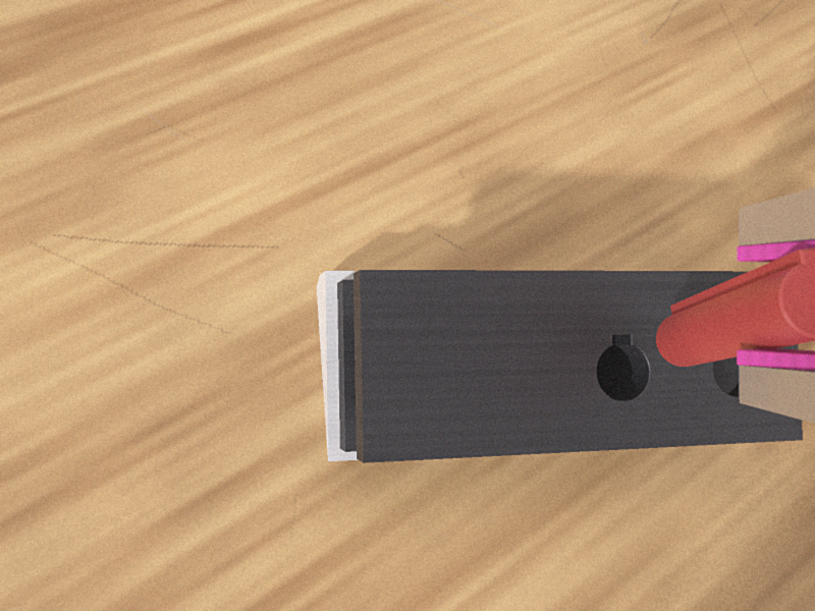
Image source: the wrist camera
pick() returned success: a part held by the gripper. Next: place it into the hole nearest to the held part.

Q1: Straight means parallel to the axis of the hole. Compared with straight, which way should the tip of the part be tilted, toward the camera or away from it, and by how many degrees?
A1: Toward the camera, 13.1°
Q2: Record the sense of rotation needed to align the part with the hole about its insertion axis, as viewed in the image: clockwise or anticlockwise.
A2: clockwise
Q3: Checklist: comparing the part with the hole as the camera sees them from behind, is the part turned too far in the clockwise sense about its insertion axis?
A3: No
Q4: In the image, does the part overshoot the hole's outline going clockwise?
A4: No.
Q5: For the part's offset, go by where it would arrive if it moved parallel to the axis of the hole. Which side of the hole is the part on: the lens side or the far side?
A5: the far side
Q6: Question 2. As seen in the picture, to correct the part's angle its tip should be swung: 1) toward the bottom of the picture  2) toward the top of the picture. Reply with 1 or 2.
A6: 2
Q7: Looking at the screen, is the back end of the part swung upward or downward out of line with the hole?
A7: upward
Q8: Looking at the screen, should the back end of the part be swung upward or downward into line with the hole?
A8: downward
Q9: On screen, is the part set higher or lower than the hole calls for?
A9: higher
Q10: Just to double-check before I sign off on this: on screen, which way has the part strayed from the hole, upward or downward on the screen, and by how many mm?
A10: Upward, 6 mm
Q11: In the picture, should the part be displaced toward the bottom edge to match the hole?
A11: Yes
